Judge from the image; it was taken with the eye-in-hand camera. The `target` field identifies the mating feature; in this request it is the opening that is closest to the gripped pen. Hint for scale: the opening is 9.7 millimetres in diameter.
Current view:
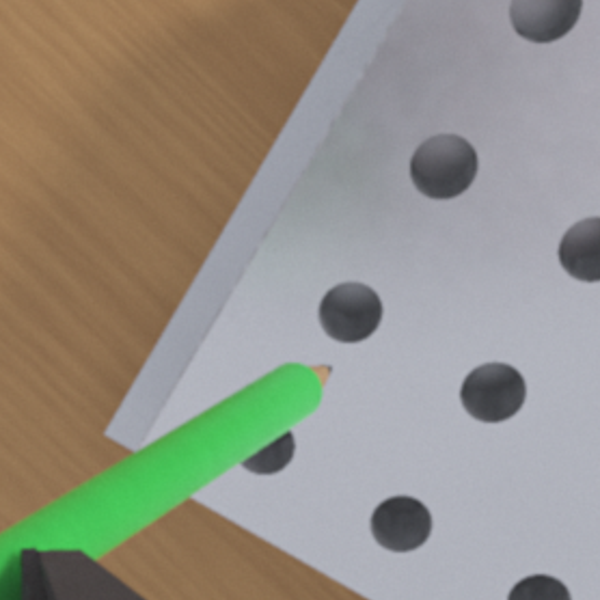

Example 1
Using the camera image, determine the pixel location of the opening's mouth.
(350, 312)
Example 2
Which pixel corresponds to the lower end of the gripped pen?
(330, 368)
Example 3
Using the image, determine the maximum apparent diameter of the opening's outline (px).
65 px
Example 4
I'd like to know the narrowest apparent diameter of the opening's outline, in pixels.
61 px
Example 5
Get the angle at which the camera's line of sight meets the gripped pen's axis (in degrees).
25 degrees
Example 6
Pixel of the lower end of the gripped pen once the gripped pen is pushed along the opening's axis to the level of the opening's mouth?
(344, 288)
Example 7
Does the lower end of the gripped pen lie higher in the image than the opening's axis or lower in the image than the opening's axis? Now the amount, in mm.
Higher, 3.7 mm
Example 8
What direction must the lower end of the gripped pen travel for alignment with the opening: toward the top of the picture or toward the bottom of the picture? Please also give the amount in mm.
Down, 3.7 mm
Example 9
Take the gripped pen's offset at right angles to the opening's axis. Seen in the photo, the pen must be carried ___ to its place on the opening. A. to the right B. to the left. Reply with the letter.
A
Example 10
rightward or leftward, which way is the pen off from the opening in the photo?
leftward
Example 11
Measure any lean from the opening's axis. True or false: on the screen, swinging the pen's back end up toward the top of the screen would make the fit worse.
False
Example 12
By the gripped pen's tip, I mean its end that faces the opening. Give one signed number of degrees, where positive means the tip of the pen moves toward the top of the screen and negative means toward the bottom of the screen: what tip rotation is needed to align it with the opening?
-2
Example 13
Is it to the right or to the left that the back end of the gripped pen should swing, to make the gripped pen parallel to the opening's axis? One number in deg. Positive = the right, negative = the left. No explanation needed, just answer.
18
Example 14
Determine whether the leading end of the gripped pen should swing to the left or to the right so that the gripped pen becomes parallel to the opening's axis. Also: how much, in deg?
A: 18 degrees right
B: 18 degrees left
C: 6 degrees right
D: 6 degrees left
B
